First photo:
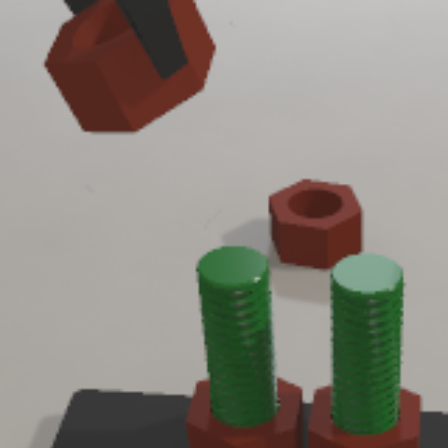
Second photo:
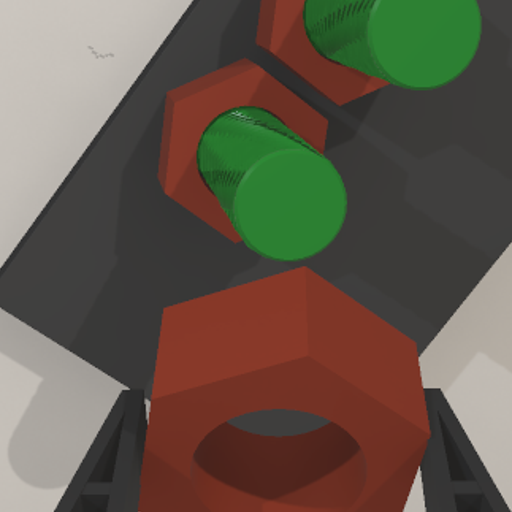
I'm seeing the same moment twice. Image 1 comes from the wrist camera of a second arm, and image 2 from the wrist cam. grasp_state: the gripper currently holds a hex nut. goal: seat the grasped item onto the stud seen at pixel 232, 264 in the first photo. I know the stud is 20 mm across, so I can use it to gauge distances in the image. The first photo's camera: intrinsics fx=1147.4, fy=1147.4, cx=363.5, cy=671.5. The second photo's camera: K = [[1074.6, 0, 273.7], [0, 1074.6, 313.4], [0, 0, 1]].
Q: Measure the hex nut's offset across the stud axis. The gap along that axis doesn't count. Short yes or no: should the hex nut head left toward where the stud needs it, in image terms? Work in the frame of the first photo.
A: No

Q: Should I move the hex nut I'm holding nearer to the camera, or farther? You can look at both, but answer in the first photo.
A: I should move it nearer.

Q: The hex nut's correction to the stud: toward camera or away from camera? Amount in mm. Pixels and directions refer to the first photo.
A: Toward camera, 4.7 mm.

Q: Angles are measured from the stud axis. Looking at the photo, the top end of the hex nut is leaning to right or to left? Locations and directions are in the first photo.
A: left
